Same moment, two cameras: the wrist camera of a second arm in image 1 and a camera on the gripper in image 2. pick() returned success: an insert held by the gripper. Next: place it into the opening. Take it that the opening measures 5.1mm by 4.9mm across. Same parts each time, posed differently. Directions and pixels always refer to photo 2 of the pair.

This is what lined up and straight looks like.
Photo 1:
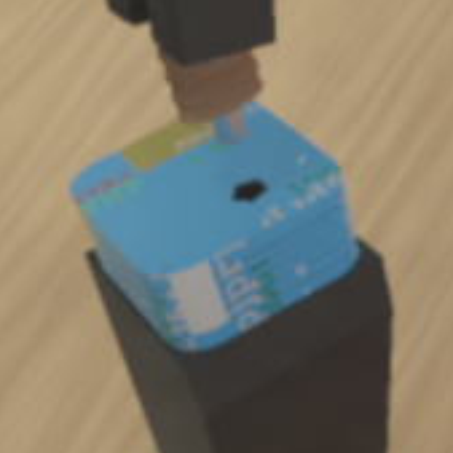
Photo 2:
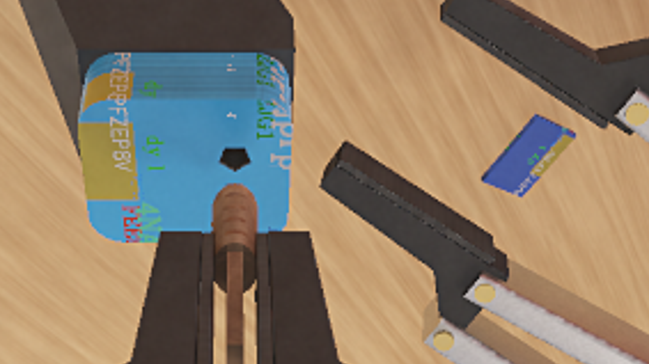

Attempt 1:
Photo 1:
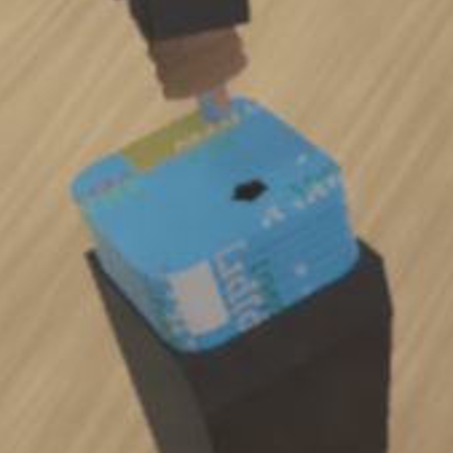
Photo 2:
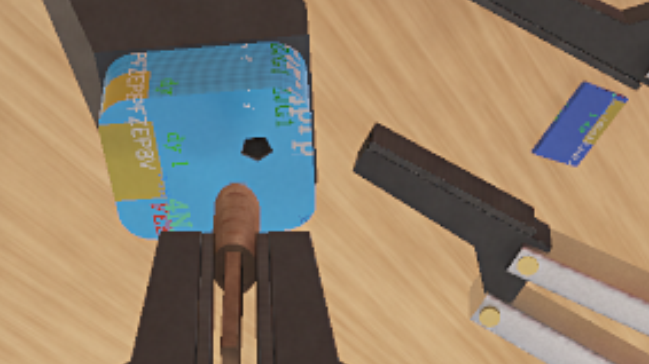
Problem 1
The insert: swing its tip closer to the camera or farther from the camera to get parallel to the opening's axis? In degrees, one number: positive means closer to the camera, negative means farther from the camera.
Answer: -1
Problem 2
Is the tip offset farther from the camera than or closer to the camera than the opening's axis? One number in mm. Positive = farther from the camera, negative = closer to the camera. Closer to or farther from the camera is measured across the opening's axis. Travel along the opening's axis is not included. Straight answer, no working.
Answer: 0.2
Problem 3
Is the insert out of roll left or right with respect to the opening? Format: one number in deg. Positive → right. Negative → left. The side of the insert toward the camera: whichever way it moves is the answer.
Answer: 3
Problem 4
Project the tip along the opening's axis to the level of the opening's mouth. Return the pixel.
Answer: (238, 149)

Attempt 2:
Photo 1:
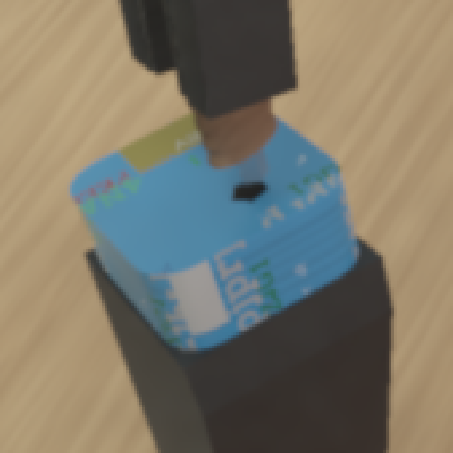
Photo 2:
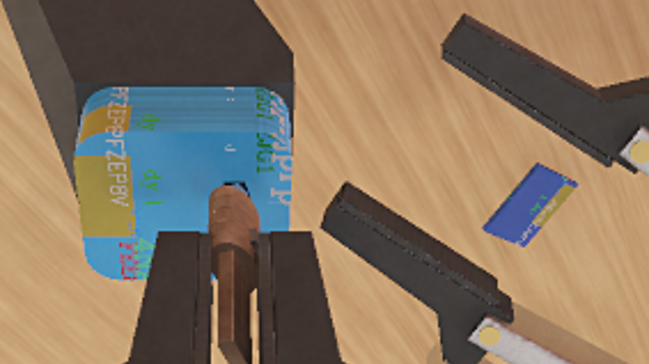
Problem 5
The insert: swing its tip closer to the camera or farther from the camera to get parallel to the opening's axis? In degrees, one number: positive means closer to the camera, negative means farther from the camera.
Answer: -2
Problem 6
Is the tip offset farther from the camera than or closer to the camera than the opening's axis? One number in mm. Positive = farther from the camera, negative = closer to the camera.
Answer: -1.4
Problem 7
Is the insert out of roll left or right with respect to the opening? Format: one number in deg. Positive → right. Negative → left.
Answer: -21
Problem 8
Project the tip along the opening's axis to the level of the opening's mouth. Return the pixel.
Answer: (234, 186)

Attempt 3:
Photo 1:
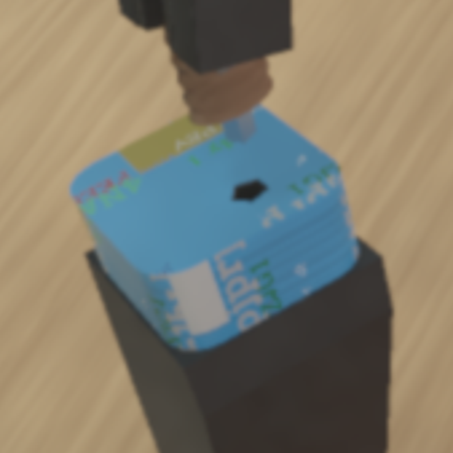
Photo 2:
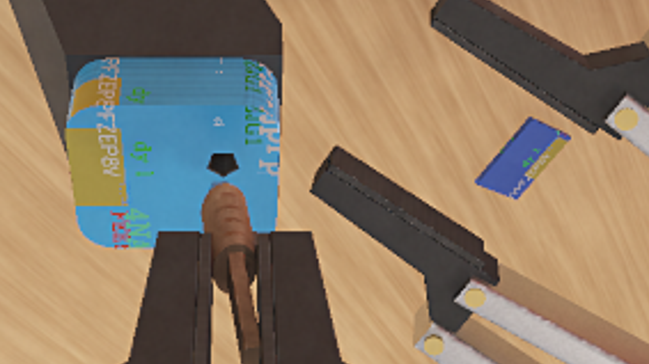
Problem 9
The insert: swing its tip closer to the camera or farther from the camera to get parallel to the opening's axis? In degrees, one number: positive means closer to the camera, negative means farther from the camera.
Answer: -2
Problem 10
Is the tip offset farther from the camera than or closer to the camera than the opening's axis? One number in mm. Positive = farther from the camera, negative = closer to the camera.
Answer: -1.4
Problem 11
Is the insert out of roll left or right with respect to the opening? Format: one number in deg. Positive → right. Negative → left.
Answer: 0
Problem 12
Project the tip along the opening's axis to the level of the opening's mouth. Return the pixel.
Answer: (220, 157)
